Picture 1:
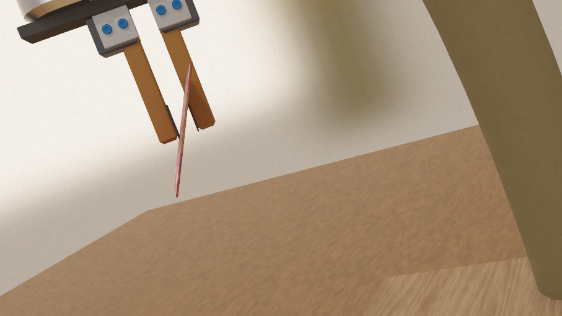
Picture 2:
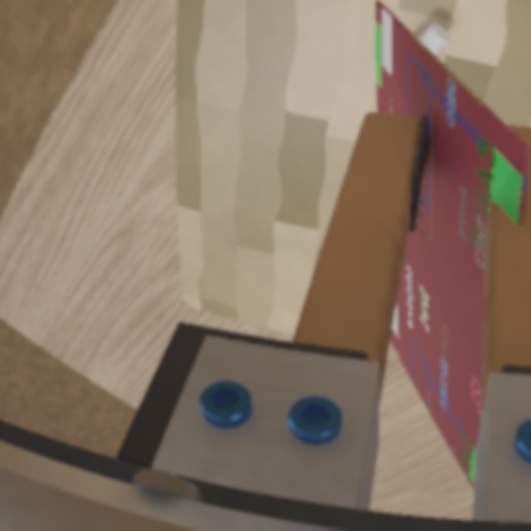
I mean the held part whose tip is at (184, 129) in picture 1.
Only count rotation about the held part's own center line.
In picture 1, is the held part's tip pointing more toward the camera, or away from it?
toward
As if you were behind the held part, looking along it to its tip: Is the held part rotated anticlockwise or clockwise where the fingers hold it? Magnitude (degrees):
28° anticlockwise
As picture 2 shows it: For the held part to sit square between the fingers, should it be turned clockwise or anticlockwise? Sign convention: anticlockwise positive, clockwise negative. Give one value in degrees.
-28
